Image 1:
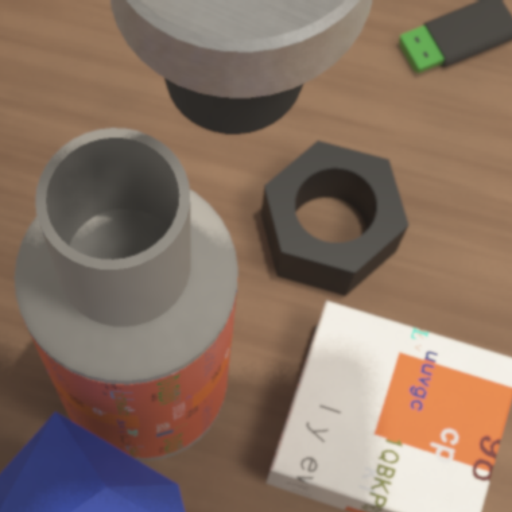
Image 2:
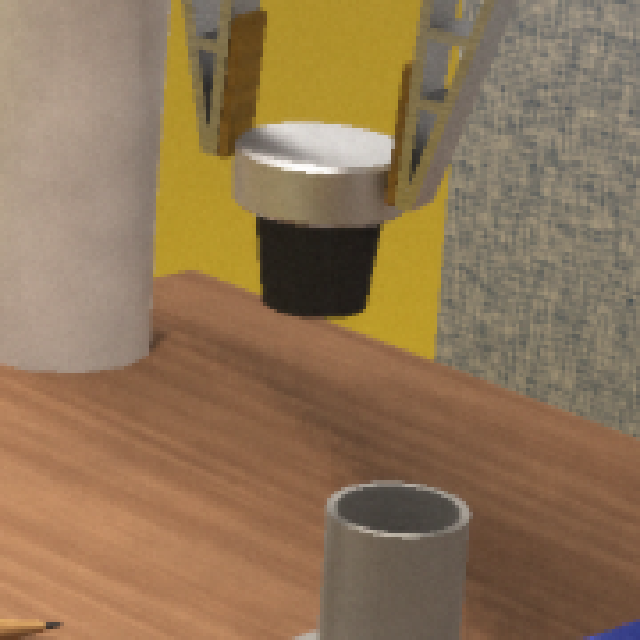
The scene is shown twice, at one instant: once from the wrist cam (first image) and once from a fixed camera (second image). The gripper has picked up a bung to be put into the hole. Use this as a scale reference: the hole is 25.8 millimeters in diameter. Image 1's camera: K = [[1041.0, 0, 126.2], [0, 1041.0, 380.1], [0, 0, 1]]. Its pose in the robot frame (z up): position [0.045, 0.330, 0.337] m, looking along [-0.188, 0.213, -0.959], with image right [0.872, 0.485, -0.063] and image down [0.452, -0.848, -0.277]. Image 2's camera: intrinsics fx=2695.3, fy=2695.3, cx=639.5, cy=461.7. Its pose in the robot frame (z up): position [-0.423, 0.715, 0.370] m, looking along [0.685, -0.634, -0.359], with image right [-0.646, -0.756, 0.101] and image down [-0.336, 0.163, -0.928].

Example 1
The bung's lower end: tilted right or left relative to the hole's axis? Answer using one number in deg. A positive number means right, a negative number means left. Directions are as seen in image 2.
0

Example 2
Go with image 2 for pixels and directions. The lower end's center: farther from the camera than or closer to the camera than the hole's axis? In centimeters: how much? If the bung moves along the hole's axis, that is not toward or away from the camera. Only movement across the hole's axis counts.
0.9 cm farther

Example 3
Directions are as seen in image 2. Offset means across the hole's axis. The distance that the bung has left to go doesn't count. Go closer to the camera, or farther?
Closer.

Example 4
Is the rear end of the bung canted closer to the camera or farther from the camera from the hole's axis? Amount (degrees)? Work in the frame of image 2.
0°

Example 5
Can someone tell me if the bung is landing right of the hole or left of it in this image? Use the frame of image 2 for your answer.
It's landing left of it.

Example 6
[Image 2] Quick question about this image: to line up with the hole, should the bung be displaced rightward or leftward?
It should be displaced rightward.
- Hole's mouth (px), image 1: x=112, y=197
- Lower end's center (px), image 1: x=234, y=72
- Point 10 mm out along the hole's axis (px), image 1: x=108, y=173
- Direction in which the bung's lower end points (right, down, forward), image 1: [0.06, 0.28, 0.96]
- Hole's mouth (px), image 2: x=398, y=509
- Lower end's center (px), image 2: x=314, y=302
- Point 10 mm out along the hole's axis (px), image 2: x=401, y=464
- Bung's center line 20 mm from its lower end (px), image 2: x=319, y=207
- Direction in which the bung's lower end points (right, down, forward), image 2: [-0.10, 0.93, 0.36]
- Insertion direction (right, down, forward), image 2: [-0.10, 0.93, 0.36]
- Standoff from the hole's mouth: 4.1 cm
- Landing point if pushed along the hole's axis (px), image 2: x=302, y=487
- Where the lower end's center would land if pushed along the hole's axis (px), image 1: x=226, y=192
